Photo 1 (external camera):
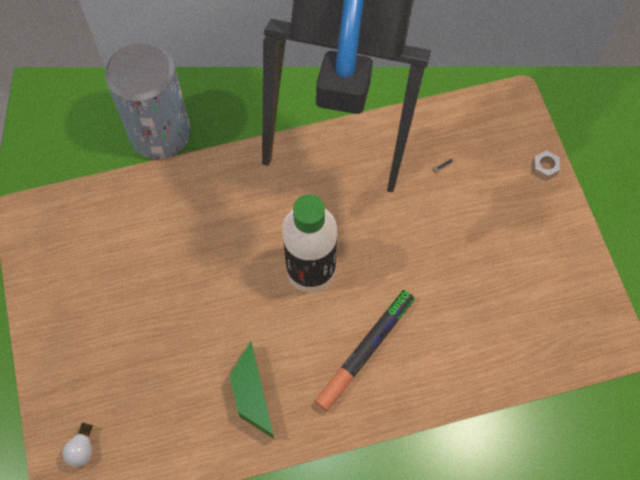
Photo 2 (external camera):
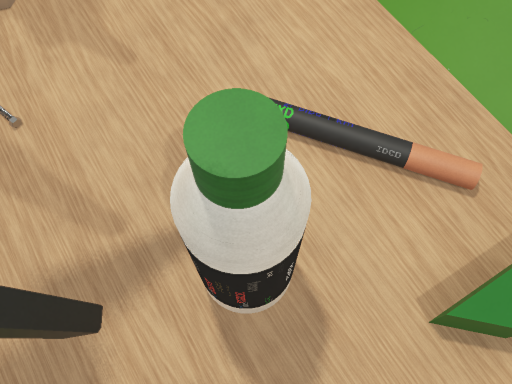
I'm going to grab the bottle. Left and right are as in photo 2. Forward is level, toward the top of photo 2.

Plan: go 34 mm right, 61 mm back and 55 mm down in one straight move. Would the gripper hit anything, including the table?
Yes
